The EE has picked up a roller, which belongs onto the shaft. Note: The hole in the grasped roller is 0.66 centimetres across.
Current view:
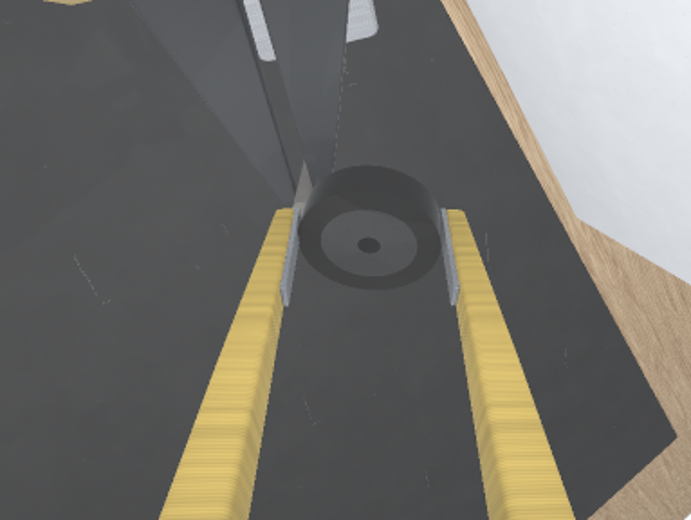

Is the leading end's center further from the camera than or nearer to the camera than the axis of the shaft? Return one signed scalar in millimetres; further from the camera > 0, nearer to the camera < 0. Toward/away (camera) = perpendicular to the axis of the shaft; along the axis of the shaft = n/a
-2.6
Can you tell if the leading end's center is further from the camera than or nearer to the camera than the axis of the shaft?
nearer
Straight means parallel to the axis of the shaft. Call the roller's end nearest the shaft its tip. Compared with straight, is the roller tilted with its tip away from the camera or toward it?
It's tilted with its tip toward the camera.
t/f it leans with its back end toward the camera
false
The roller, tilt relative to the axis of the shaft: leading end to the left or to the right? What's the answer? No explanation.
right
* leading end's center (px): (372, 218)
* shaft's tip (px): (301, 210)
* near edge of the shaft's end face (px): (301, 202)
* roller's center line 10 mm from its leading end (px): (369, 241)
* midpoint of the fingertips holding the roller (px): (370, 216)
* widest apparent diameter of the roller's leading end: 135 px
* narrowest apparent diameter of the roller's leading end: 98 px
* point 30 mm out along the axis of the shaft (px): (290, 264)
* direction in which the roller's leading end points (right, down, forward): [0.06, -0.69, 0.72]
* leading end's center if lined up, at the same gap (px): (299, 221)
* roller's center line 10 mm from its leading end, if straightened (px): (373, 234)
